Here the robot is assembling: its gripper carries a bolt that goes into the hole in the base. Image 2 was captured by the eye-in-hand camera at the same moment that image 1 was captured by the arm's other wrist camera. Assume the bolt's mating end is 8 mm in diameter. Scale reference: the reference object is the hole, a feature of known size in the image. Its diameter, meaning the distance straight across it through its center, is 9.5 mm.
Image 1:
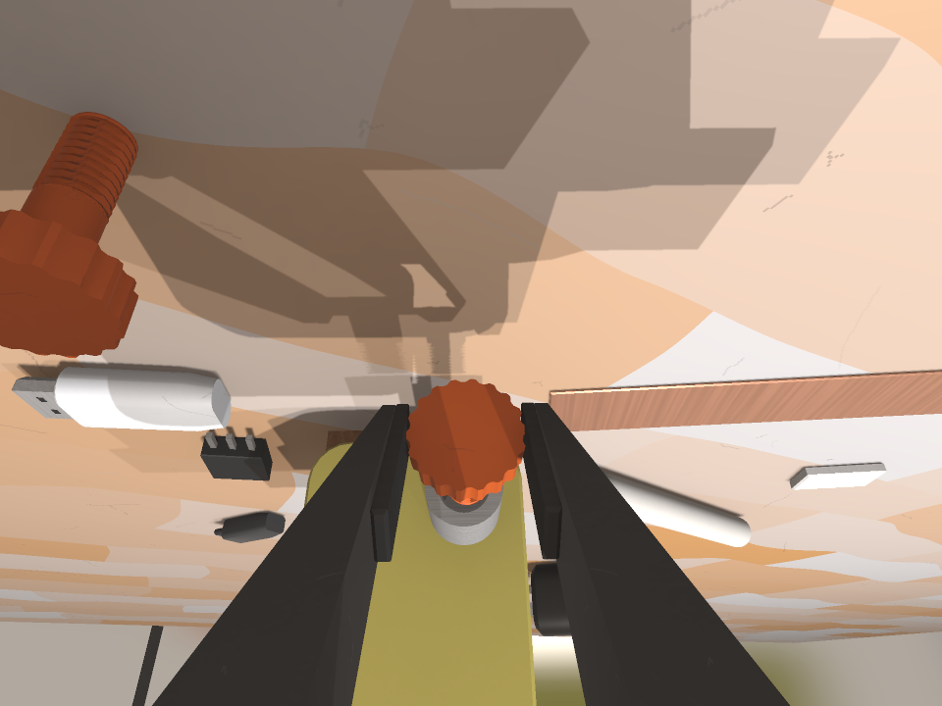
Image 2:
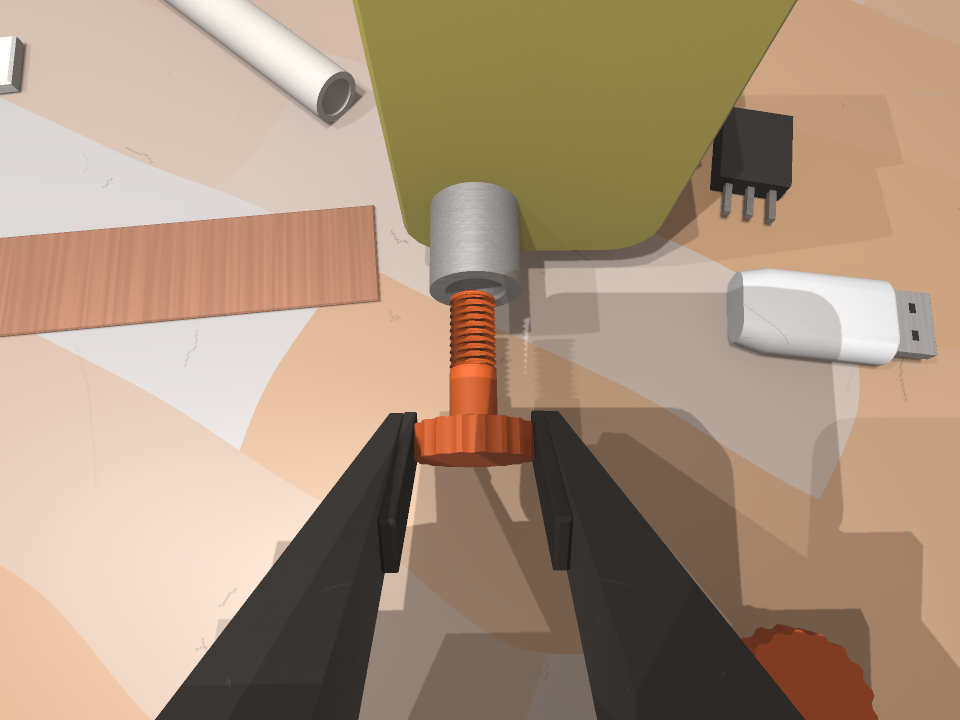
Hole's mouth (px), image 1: (463, 486)
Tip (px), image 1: (466, 486)
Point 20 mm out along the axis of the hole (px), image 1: (463, 450)
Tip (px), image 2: (472, 298)
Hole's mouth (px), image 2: (475, 291)
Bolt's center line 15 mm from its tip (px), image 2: (473, 382)
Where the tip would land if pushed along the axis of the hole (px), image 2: (472, 290)
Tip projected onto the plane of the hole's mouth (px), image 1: (466, 488)
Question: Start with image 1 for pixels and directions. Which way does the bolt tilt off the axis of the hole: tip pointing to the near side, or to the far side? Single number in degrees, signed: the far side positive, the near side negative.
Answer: 0
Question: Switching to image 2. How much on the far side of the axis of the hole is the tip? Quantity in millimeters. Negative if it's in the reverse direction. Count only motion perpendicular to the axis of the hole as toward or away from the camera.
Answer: -0.4
